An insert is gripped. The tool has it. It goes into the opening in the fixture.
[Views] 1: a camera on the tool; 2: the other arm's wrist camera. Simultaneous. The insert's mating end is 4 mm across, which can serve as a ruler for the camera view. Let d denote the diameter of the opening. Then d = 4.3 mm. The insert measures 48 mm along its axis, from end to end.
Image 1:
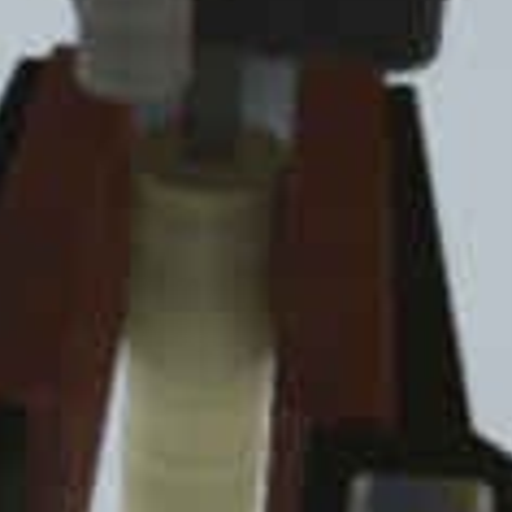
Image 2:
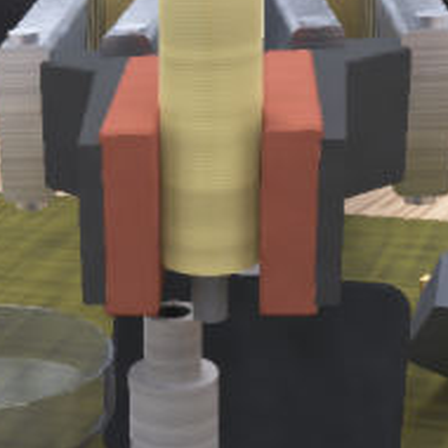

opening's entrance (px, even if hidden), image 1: [131, 74]
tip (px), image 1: [213, 59]
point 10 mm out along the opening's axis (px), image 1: [128, 208]
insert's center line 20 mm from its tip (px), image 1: [201, 304]
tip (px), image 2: [210, 316]
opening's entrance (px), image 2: [172, 311]
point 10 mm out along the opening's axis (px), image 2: [171, 234]
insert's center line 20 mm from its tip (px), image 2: [210, 150]
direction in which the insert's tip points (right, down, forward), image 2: [0.08, 0.91, 0.40]
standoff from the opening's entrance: 2.2 mm
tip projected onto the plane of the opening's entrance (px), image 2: [210, 334]
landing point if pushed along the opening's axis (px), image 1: [215, 29]
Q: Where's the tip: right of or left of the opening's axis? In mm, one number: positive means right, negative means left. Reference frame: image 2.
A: 4.4
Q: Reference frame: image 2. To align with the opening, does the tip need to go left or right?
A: left
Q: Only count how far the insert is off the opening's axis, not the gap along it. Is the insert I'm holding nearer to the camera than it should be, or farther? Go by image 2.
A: It's nearer than it should be.
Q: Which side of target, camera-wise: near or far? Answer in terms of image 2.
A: Near.
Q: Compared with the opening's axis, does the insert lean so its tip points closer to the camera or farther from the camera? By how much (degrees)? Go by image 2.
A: 0°
